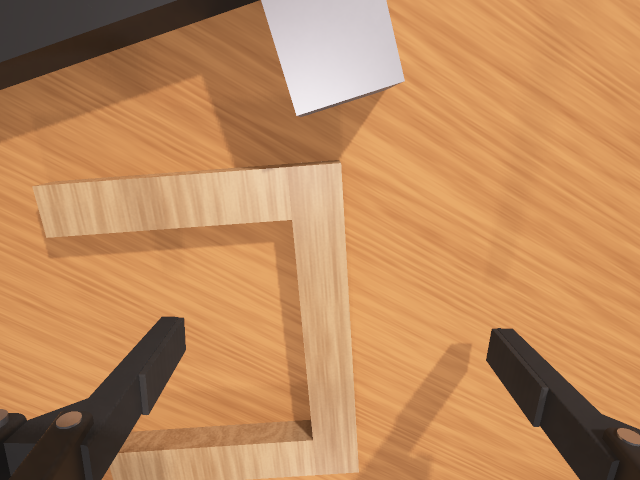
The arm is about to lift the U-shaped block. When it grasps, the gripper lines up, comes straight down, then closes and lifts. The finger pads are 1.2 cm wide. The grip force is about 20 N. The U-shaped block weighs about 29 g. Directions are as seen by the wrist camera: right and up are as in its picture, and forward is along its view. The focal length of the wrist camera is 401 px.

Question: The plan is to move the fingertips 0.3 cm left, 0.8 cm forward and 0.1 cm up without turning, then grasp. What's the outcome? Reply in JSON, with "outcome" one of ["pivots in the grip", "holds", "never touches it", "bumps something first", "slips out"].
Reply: {"outcome": "holds"}
